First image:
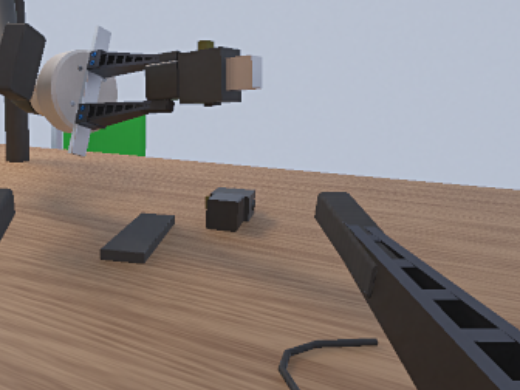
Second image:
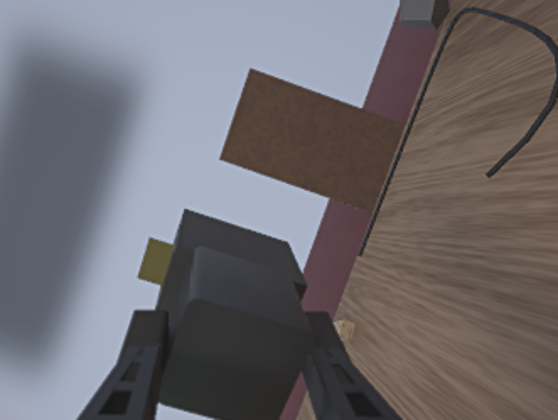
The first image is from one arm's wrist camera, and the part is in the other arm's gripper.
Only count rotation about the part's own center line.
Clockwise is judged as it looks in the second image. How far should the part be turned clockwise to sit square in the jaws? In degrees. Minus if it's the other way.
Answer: -17.7

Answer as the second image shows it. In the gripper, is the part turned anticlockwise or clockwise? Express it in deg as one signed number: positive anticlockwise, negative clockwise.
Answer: -17.7

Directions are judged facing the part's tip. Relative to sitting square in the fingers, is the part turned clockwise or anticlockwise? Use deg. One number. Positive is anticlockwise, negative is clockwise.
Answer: +17.7

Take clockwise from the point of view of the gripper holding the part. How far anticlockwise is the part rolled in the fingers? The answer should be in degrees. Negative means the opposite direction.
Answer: -17.7
